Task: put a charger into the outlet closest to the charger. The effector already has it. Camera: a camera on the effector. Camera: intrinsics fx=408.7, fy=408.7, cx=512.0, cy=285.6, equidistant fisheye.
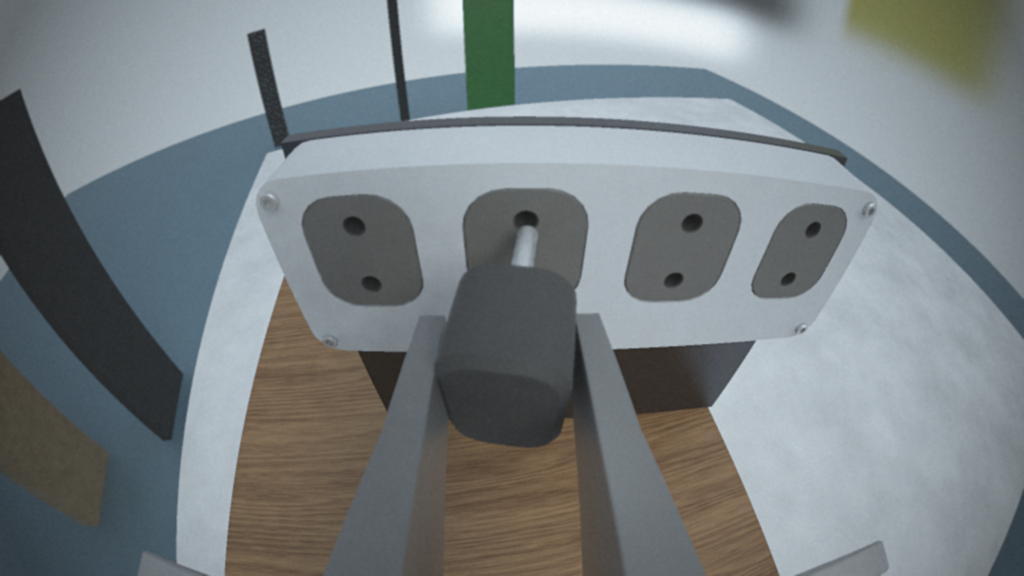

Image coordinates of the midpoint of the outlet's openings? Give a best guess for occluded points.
(525, 253)

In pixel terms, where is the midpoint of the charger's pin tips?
(527, 263)

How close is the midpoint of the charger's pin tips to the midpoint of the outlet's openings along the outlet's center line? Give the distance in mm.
3.7 mm

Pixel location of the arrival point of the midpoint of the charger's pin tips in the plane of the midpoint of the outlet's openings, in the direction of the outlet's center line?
(526, 253)

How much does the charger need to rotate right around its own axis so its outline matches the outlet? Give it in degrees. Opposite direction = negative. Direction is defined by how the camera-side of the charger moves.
0

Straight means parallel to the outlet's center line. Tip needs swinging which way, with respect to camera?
Away from the camera.

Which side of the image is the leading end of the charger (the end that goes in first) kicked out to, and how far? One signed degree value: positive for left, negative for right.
-9°

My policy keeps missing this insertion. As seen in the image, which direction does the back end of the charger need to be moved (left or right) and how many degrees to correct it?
Right, 9 degrees

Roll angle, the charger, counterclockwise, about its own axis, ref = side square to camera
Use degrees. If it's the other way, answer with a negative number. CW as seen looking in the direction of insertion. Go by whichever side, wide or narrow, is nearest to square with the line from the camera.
6
